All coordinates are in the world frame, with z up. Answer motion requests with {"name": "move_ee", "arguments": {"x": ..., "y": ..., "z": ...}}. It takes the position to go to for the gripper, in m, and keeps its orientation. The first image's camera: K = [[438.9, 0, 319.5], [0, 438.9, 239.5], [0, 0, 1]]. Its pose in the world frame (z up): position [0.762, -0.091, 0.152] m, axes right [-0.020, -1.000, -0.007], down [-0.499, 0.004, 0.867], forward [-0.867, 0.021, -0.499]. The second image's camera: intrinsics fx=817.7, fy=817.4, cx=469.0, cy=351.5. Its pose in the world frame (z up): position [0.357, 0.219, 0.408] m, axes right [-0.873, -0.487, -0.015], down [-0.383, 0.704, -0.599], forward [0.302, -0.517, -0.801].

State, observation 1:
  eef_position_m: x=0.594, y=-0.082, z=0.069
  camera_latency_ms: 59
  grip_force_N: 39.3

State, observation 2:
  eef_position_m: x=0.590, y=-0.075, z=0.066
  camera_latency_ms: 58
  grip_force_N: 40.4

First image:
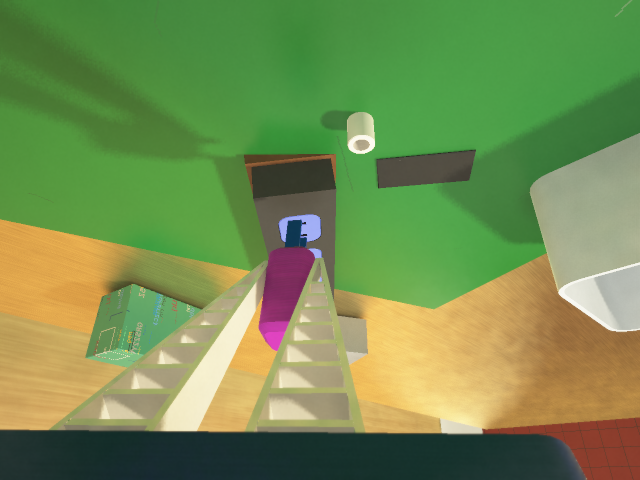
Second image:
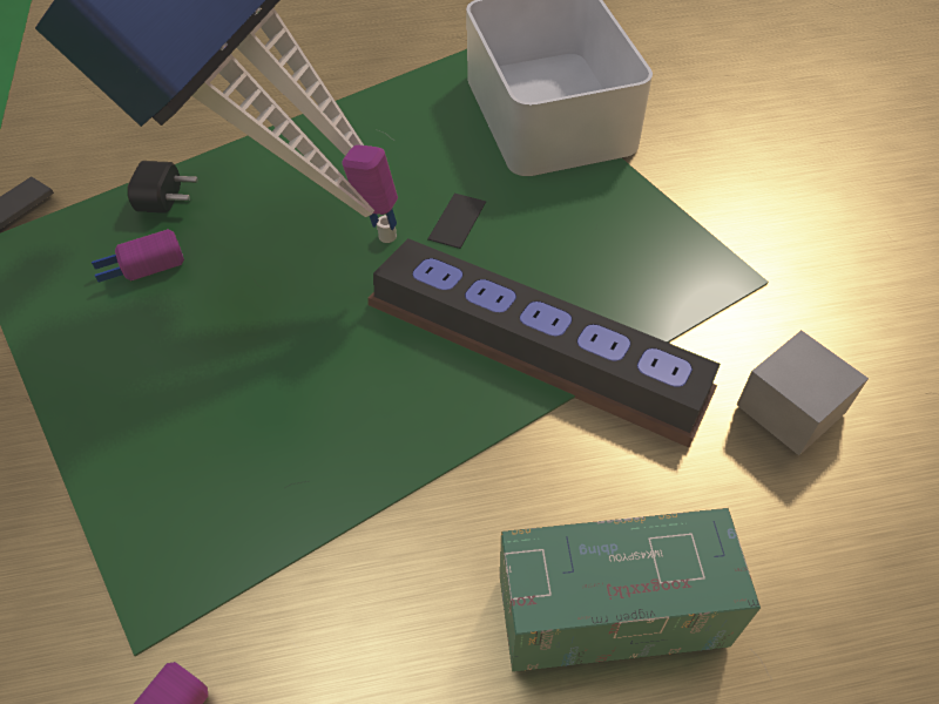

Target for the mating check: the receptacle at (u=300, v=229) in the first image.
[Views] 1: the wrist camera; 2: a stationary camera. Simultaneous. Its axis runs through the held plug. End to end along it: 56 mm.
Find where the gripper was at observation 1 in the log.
x=0.594, y=-0.082, z=0.069
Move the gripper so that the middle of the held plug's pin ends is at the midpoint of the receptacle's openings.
{"name": "move_ee", "arguments": {"x": 0.552, "y": -0.073, "z": 0.043}}
